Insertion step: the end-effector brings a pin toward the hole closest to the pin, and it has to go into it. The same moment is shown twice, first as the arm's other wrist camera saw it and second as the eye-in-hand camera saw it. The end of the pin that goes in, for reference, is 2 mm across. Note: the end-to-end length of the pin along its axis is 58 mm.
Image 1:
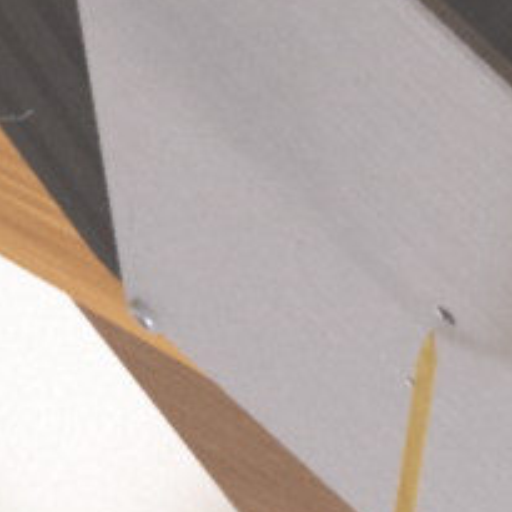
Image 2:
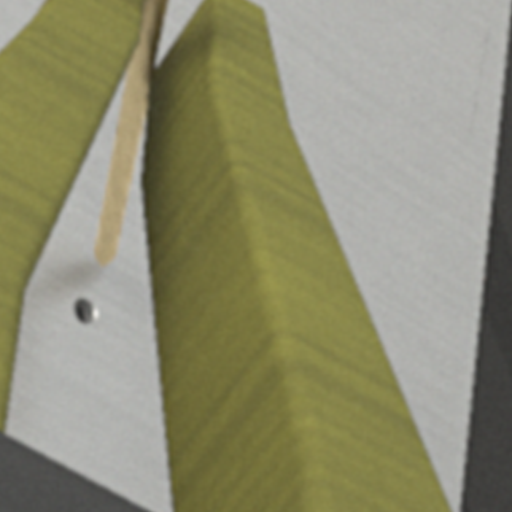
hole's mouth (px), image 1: [445, 315]
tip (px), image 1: [431, 330]
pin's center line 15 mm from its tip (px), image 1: [410, 475]
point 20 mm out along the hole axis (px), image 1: [304, 471]
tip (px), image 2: [102, 265]
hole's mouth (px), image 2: [85, 310]
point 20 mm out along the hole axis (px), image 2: [234, 239]
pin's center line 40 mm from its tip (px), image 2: [144, 51]
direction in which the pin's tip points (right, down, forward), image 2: [-0.04, 0.43, 0.90]
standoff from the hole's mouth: 0 mm
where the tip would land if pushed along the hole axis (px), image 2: [101, 266]
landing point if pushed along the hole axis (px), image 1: [433, 328]

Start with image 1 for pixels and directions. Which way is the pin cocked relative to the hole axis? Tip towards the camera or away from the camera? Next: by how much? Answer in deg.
away, 13°

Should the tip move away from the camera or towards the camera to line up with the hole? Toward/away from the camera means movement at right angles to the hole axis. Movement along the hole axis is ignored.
towards

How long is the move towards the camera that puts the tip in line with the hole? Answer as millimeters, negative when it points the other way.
+5
